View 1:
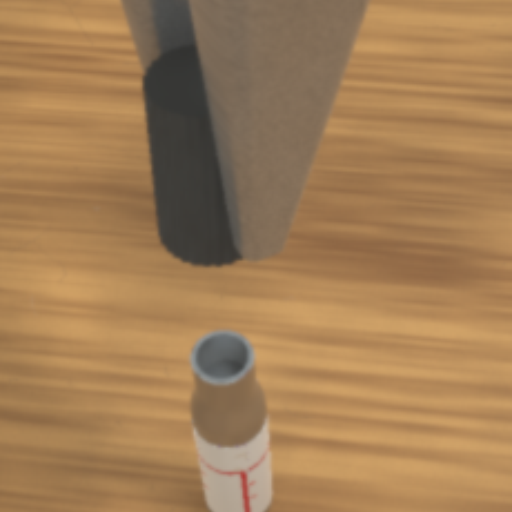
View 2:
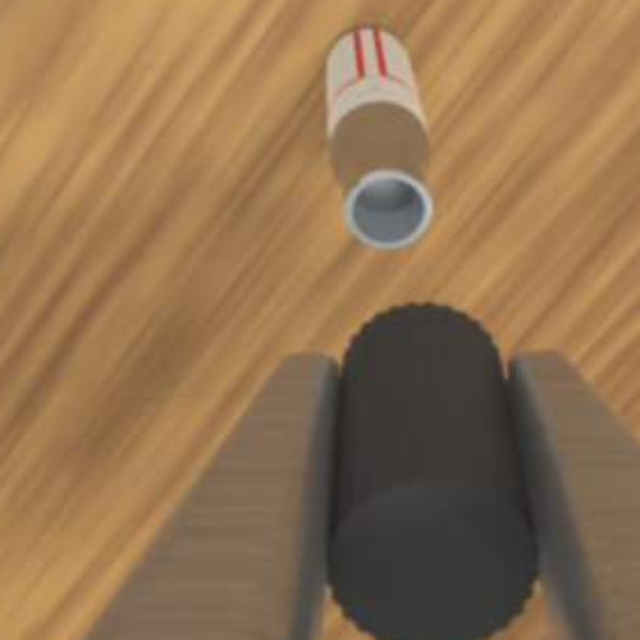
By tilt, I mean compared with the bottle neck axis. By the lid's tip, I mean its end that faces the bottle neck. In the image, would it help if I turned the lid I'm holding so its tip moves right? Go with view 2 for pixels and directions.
No
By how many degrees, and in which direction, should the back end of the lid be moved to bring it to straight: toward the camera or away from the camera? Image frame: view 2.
5°, away from the camera
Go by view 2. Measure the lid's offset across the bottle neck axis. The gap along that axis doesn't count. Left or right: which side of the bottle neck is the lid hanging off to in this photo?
right
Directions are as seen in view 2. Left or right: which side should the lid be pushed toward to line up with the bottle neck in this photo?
left
